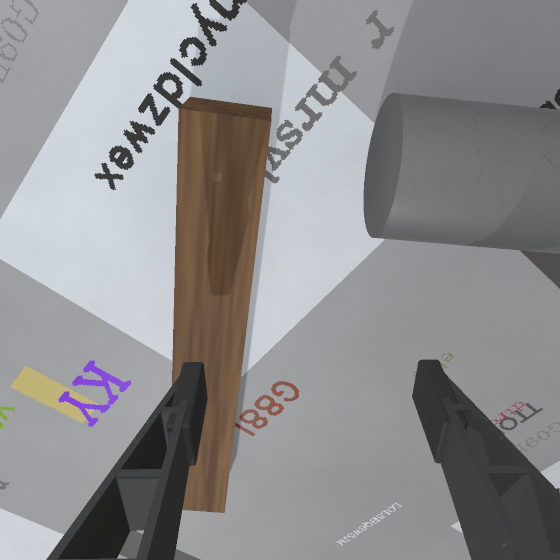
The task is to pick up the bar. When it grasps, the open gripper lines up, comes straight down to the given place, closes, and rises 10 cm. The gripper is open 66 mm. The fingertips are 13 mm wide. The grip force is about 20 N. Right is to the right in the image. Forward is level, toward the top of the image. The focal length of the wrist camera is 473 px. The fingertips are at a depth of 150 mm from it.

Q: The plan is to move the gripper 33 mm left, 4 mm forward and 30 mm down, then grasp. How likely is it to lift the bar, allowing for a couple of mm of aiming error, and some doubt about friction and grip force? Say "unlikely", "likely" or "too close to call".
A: likely

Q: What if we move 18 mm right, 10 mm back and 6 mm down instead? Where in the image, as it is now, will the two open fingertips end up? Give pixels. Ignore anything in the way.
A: (263, 390) and (458, 388)

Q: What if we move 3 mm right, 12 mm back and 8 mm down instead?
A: (219, 392) and (411, 390)

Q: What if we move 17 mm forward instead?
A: (201, 337) and (422, 335)

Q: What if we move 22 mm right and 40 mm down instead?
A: (276, 310) and (446, 309)
